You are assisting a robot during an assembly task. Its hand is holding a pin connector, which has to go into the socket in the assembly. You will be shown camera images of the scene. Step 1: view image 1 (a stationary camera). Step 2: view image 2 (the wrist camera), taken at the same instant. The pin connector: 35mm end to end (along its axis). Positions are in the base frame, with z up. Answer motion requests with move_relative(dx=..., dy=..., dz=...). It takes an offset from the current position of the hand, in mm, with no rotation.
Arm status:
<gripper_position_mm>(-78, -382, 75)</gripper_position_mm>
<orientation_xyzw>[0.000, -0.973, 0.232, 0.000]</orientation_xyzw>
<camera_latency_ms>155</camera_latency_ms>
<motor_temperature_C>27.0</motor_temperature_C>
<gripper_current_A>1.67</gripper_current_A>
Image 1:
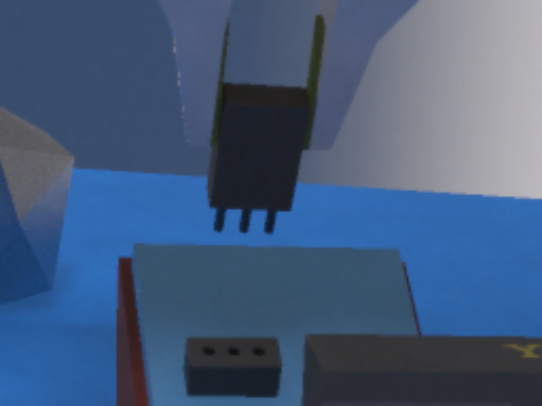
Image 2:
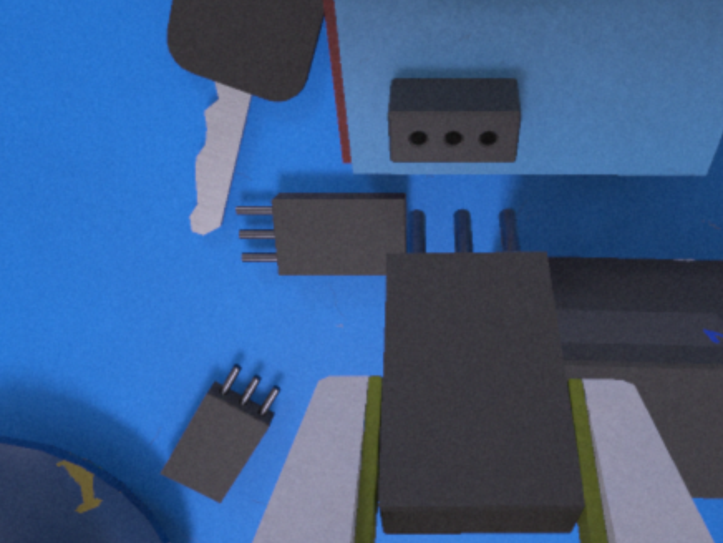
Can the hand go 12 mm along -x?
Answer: move_relative(dx=-12, dy=0, dz=0)
